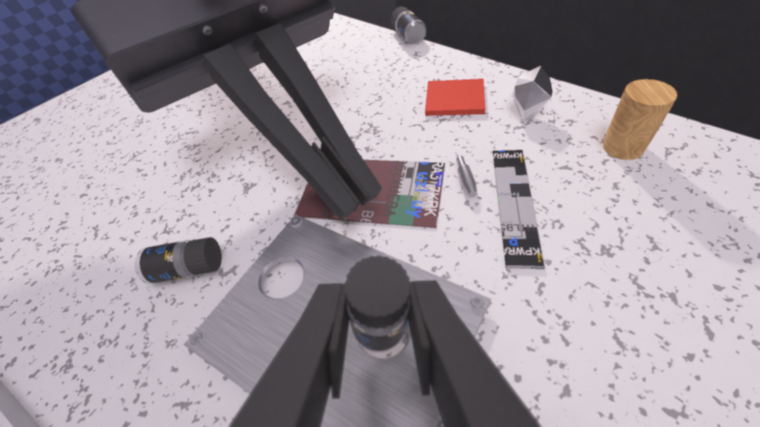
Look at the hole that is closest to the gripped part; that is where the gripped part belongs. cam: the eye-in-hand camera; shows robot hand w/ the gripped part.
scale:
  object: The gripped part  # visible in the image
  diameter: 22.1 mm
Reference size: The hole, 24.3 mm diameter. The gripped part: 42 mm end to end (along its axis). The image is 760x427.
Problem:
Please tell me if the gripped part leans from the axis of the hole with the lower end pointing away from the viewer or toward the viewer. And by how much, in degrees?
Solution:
away, 6 deg
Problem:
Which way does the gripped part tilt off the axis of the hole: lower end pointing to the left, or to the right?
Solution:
left
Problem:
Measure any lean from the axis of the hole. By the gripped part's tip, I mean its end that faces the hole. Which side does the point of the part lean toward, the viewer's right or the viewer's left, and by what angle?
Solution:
The viewer's left, 6°
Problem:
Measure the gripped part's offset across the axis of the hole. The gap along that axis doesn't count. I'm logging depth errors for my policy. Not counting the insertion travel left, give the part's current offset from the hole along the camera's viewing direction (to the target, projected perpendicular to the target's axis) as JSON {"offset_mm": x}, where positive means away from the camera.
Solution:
{"offset_mm": -8.2}
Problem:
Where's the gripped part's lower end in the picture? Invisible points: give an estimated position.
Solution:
(378, 326)
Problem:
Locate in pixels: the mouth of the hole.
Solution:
(383, 331)
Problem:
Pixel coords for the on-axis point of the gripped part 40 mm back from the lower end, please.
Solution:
(377, 287)
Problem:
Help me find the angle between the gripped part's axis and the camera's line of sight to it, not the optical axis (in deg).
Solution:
18 deg
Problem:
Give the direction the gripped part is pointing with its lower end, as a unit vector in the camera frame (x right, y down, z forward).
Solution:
[0.01, 0.57, 0.82]
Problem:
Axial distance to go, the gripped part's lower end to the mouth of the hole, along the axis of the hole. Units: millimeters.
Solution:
27.8 mm
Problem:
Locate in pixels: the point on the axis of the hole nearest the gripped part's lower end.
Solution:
(374, 308)
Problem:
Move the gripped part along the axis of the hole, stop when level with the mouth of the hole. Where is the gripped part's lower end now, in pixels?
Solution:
(387, 348)
